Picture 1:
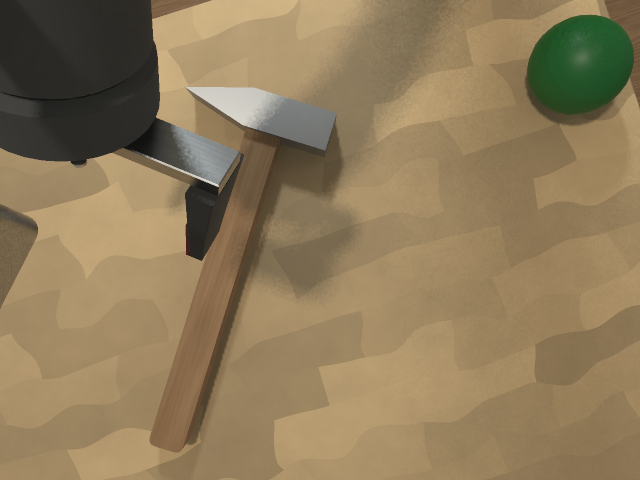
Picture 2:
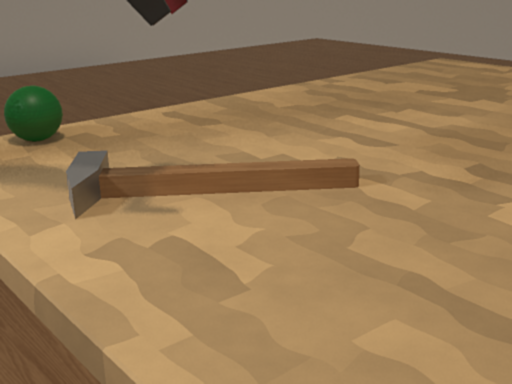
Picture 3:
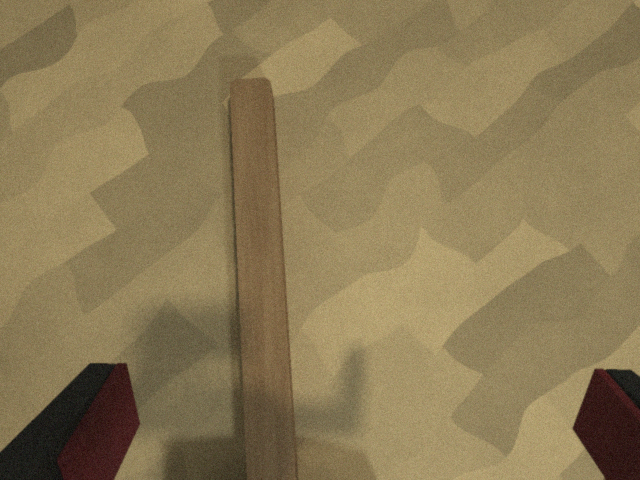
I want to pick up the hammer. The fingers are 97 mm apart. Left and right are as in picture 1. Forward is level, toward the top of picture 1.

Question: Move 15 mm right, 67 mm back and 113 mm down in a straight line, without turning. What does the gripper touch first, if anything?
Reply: Nothing
